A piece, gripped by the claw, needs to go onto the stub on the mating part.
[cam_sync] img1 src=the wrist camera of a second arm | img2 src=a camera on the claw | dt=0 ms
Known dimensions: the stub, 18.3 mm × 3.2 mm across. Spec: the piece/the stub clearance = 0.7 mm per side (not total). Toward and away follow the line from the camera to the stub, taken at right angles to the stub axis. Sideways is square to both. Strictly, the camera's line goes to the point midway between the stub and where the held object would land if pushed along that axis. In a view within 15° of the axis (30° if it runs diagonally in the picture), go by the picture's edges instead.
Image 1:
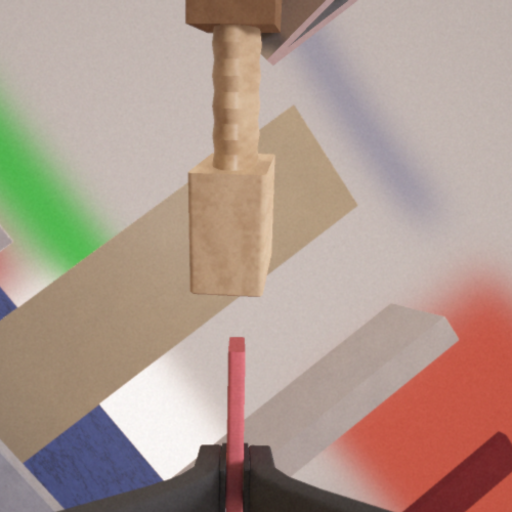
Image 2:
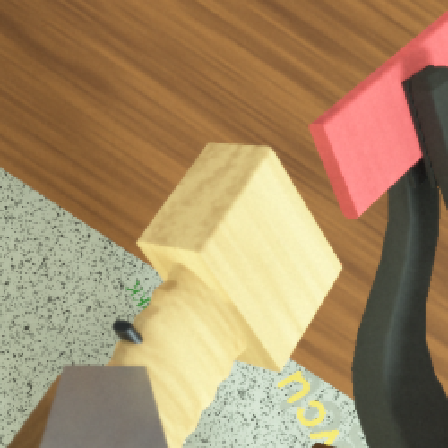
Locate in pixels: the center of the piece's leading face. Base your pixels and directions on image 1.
(234, 271)
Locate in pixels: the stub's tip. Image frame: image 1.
(236, 343)
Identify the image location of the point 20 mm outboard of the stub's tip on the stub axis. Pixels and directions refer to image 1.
(238, 241)
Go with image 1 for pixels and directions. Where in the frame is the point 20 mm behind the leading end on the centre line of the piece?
(236, 168)
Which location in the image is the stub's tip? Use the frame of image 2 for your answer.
(333, 171)
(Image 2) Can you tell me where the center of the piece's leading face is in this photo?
(276, 205)
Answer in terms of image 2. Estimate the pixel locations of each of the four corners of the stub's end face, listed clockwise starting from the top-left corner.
(307, 124), (322, 123), (359, 218), (344, 218)
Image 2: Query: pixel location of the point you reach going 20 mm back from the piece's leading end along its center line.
(213, 302)
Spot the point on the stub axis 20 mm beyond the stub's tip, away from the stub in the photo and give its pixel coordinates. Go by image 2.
(261, 235)
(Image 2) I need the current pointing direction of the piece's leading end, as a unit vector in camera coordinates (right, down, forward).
[0.57, -0.70, 0.43]
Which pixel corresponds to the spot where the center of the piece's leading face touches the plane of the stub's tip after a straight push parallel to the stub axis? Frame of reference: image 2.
(326, 161)
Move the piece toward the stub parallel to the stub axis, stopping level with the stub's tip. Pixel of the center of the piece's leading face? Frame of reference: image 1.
(233, 342)
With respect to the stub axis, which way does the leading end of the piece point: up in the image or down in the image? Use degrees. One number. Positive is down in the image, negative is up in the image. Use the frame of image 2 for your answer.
-13
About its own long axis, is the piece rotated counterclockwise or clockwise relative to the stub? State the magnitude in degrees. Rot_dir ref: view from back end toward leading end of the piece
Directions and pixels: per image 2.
Clockwise, 6°
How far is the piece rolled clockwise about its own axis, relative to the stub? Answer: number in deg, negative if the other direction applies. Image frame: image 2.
6
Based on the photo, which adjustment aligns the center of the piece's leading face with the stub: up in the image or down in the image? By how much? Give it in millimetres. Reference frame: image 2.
Down, 2.0 mm
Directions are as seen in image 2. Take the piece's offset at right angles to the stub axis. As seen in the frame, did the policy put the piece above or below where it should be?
Above
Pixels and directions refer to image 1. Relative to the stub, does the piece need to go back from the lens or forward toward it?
Forward toward the lens, 2.0 mm.
